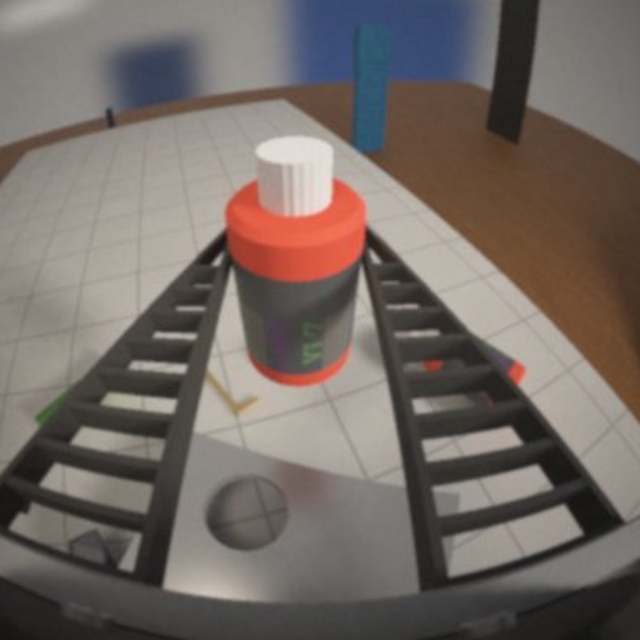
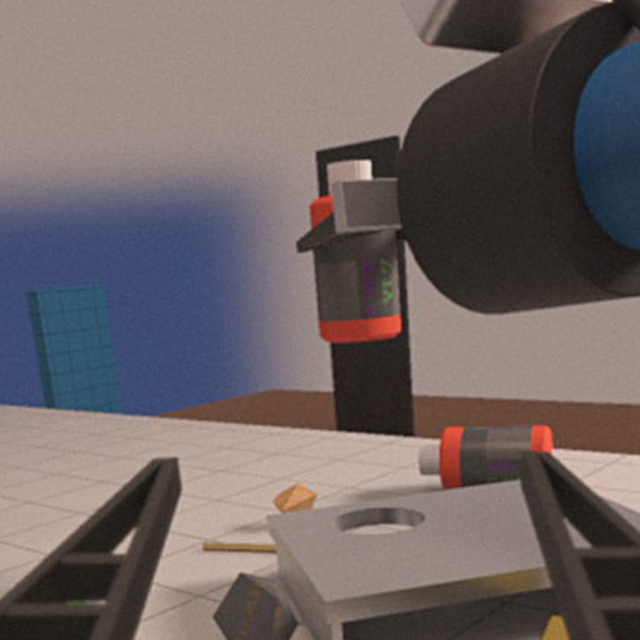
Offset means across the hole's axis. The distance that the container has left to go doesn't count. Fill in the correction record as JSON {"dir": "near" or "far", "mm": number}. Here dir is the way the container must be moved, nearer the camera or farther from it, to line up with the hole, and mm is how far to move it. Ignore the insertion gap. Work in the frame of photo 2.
{"dir": "near", "mm": 44.6}
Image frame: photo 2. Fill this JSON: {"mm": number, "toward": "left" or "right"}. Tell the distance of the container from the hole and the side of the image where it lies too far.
{"mm": 2.5, "toward": "left"}
